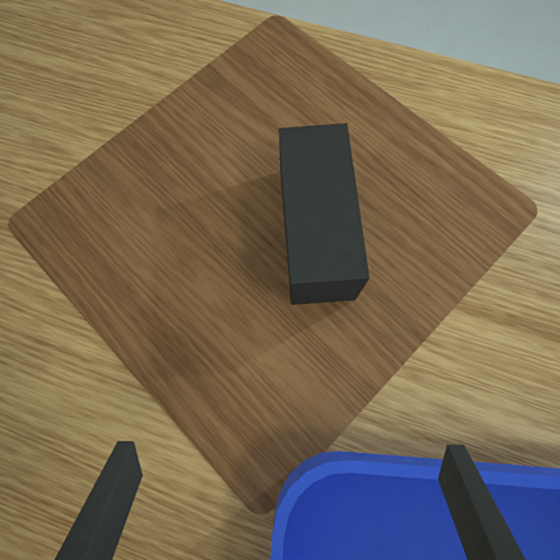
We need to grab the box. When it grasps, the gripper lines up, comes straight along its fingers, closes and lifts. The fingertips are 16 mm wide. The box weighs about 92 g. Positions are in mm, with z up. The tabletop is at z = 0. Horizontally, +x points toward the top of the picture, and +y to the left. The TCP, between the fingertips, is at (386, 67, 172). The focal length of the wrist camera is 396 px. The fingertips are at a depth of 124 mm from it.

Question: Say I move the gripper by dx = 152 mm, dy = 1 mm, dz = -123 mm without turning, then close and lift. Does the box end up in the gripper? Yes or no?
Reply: No
